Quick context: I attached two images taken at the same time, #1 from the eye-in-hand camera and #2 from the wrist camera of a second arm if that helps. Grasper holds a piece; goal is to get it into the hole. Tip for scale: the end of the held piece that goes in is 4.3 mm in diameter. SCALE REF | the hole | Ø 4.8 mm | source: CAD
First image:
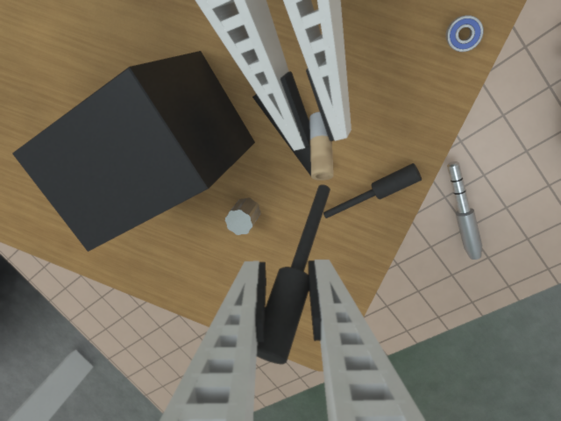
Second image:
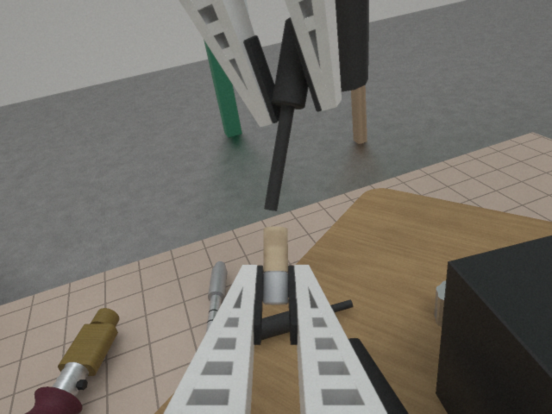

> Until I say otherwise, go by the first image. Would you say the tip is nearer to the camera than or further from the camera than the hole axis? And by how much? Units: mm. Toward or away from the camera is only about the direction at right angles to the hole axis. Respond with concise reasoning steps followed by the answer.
The first image: tip at (324, 188), hole at (322, 176)
The second image: tip at (270, 209), hole at (275, 229)
Let g be the gap along the axis, d the offset away from the first image's camera, and s the offset to the right in the first image
s ≈ 0.5 mm
In the first image it looks 4.2 mm out along the axis: 0.93 g + 0.37 d = 4.2
In the second image it looks 6.2 mm out along the axis: 0.97 g - 0.21 d - 0.09 s = 6.2
Solving: g = 5.8 mm, d = -3.1 mm
So: nearer, 3.1 mm
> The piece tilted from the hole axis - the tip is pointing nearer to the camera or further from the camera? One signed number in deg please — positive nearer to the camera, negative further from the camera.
-16
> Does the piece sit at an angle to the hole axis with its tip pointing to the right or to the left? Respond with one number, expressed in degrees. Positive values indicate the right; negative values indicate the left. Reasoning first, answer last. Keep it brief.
Tip at (324, 188)
50 mm back along its center line: (278, 325)
If it were straight, that would be at (329, 340)
The difference has a component of 48.6 px to the left
At about 3.35 px/mm, that's 48.6 / 3.35 = 14.5 mm
Its tail end leans asin(14.5 / 50) = 17° that way, so its tip points to the right
So: 17
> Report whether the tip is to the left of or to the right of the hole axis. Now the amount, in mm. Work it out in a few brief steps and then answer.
Tip at (324, 188), hole at (322, 176)
Gap along the axis ≈ 5.8 mm
Pushed straight in, it lands at (323, 172)
Its miss has a component of 1.4 px to the right
Scale that way ≈ 2.85 px/mm
Offset = 1.4 / 2.85 = 0.5 mm
So: right, 0.5 mm
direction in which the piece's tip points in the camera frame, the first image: [0.31, -0.81, 0.49]
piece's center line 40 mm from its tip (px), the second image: (291, 85)
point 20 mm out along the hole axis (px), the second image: (275, 171)
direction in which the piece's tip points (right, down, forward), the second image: [-0.17, 0.98, 0.08]
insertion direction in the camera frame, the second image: [0.00, 0.96, -0.28]
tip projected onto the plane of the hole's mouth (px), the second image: (270, 227)
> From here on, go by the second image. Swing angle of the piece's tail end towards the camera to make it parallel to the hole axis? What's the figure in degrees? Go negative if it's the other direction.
-21
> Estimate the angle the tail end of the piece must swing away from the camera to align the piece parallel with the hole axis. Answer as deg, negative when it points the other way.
21
